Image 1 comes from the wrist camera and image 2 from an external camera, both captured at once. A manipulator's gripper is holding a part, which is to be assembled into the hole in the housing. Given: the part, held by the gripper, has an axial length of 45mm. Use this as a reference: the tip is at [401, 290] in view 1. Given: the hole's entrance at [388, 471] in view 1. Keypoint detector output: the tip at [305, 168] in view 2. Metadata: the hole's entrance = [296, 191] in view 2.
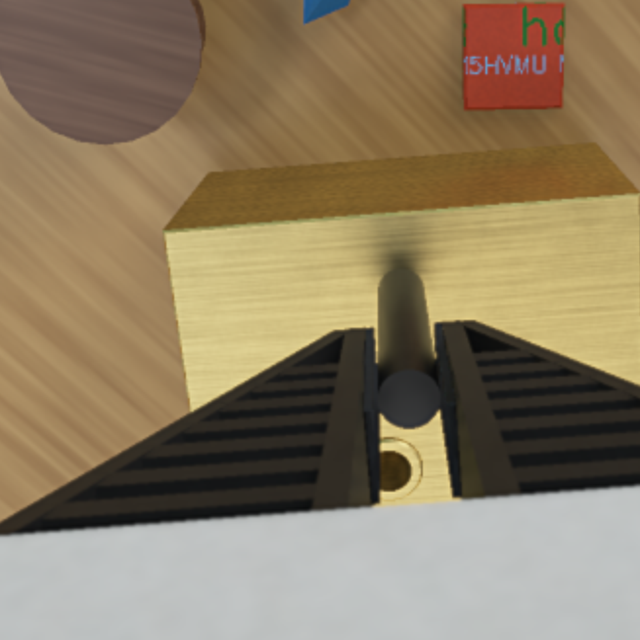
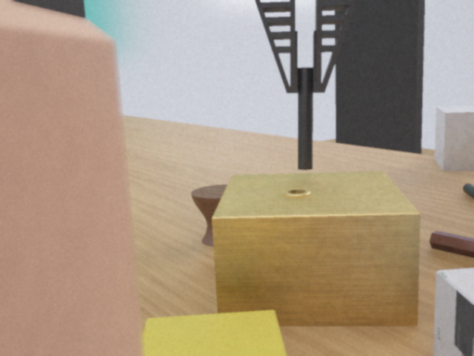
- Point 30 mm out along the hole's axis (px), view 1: [386, 576]
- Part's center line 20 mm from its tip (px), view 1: [404, 331]
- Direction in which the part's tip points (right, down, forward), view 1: [-0.04, -0.24, 0.97]
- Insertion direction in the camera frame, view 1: [-0.02, -0.29, 0.96]
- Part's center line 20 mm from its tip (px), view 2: [305, 124]
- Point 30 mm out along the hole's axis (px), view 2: [294, 116]
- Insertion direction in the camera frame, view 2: [0.05, 0.98, 0.21]
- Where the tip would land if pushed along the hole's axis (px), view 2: [305, 175]
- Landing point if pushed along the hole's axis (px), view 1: [401, 284]

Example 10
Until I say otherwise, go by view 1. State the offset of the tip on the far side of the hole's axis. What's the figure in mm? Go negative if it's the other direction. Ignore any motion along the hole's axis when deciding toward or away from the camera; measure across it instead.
-31.2

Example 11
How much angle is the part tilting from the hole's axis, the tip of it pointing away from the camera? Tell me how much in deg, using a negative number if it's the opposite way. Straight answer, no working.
2.9

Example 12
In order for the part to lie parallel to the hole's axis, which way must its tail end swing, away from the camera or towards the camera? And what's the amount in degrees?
2.9 degrees away

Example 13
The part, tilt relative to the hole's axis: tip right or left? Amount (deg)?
1.1 degrees left

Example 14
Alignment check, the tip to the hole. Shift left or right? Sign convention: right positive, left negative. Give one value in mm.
-1.4

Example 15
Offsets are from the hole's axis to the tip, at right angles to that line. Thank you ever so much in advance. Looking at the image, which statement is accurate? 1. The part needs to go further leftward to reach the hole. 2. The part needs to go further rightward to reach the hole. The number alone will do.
1

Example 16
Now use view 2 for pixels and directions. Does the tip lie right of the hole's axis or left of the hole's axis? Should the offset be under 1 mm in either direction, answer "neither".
Right

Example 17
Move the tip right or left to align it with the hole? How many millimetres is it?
3.8 mm left
